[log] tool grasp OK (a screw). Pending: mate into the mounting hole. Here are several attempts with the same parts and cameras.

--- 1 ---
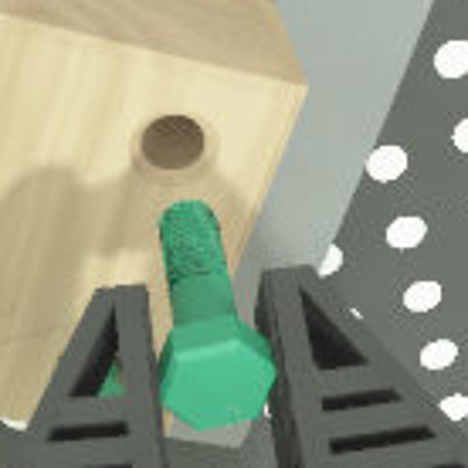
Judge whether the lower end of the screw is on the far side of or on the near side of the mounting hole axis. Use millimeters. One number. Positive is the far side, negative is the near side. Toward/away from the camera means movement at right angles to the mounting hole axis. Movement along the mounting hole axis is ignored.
0
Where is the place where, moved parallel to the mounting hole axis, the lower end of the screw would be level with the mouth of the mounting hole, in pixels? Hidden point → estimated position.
[174, 149]

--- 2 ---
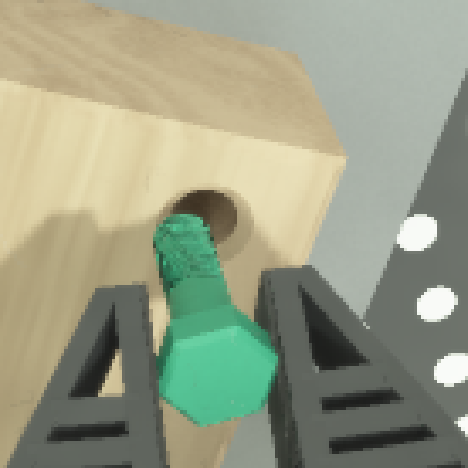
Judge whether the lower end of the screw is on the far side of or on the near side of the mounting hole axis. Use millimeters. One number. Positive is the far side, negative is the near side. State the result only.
-1
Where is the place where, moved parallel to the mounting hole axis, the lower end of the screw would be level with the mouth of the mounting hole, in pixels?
[179, 225]

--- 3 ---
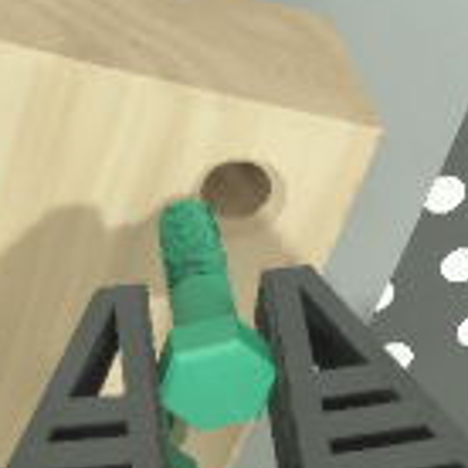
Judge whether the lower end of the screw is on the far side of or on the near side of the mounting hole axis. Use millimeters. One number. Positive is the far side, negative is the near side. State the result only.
1
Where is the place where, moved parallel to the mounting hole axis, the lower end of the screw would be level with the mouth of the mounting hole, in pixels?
[185, 214]

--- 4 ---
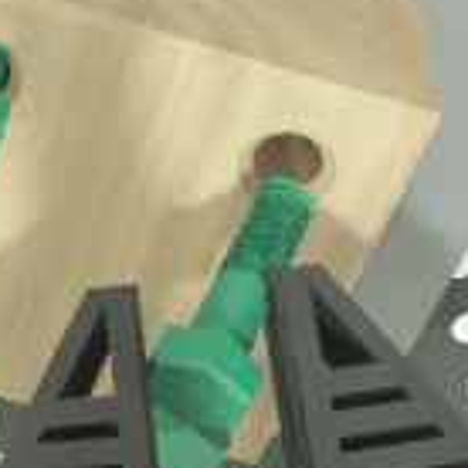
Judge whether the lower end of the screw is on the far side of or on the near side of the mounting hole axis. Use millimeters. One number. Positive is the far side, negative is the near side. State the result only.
2
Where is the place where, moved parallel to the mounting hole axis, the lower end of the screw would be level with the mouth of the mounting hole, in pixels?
[286, 182]

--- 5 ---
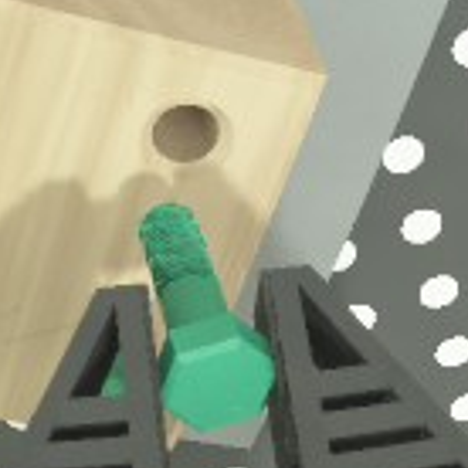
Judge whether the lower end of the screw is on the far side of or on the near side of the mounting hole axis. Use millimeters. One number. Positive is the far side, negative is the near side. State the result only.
4
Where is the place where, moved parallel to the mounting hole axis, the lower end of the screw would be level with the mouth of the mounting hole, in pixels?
[159, 177]

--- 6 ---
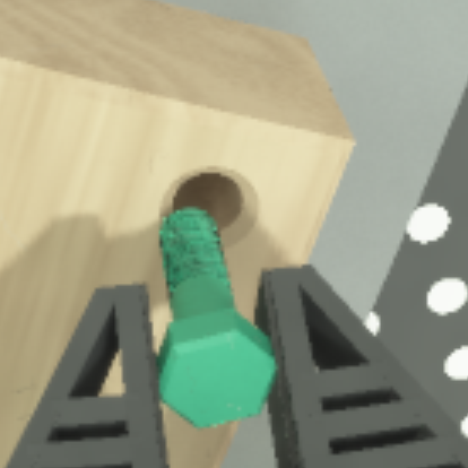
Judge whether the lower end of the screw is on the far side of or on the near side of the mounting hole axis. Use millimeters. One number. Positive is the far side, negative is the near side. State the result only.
1
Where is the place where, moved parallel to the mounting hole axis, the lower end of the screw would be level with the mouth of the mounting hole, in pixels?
[187, 227]

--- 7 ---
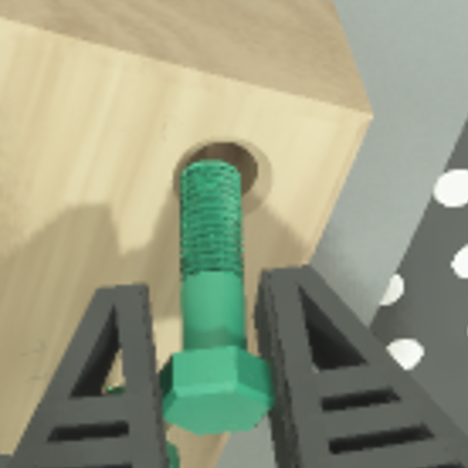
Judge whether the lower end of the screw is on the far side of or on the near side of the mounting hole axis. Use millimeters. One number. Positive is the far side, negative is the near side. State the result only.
-1
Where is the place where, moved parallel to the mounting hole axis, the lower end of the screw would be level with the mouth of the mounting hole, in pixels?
[209, 170]

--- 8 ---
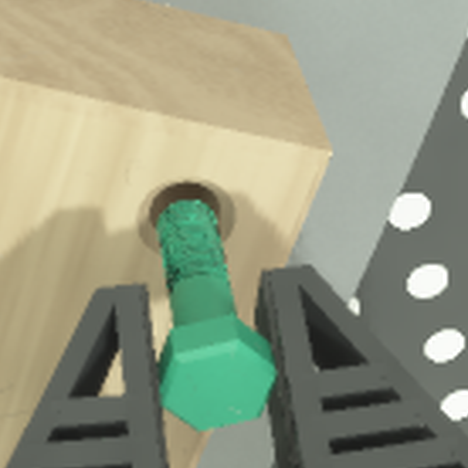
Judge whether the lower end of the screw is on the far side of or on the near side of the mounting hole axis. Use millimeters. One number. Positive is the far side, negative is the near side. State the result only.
0
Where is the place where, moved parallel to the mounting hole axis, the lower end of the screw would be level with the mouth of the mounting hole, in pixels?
[186, 219]
